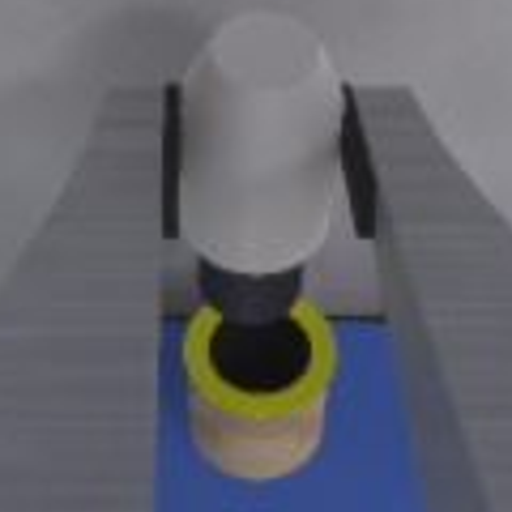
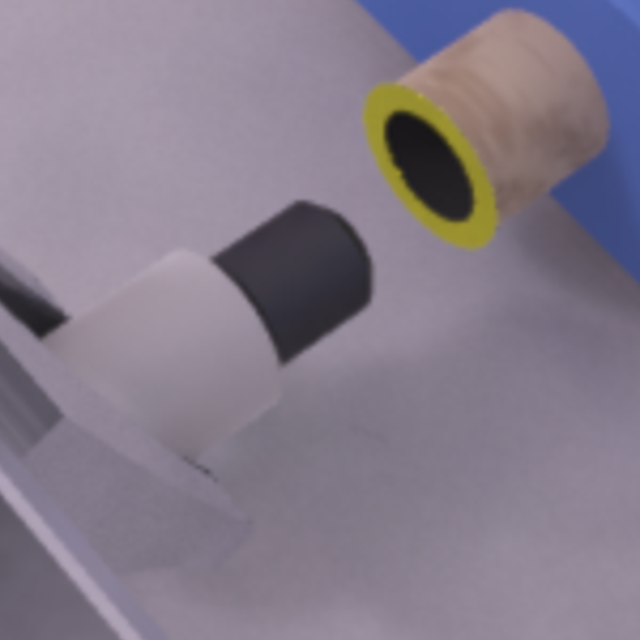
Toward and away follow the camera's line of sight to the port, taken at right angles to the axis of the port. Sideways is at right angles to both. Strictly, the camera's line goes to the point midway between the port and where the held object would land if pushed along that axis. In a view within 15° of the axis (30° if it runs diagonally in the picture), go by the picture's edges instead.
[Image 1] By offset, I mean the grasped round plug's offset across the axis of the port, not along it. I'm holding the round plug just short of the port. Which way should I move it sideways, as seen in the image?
Right.

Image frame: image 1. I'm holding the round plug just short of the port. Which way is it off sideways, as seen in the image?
Left.

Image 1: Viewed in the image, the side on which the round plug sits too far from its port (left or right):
Left
